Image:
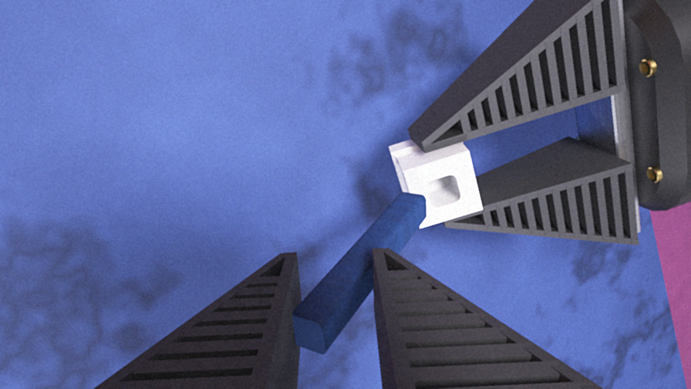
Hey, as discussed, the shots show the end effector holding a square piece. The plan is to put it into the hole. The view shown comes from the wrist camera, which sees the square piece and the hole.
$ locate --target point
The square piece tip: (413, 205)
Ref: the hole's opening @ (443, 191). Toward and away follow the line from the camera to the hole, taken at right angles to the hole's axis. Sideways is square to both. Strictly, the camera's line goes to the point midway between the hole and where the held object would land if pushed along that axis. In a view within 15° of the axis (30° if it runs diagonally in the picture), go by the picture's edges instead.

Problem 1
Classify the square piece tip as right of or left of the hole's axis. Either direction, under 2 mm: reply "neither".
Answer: left
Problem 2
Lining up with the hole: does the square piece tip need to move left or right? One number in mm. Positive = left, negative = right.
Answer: -10.1
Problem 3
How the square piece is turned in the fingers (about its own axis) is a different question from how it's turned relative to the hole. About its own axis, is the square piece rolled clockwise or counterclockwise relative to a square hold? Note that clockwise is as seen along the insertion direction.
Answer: counterclockwise
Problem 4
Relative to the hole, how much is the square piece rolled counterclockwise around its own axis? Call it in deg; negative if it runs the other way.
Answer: -13
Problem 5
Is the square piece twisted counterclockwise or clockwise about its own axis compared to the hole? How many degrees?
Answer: clockwise, 13°
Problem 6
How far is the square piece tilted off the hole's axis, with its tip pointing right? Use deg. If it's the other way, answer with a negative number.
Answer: 30
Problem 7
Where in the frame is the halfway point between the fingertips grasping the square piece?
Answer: (336, 281)
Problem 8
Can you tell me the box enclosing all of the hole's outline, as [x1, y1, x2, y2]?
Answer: [424, 172, 462, 209]
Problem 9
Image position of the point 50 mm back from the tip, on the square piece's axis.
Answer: (328, 308)
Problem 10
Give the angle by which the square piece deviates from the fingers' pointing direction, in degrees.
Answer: 31°
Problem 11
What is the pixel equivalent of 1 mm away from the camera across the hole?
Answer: 2.9
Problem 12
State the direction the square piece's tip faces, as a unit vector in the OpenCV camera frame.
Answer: [0.49, -0.43, 0.76]
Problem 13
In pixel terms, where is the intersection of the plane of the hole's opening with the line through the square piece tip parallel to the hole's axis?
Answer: (412, 202)
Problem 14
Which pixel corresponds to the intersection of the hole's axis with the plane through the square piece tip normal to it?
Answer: (445, 194)
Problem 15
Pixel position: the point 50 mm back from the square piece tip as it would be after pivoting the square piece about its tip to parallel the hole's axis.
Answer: (451, 309)
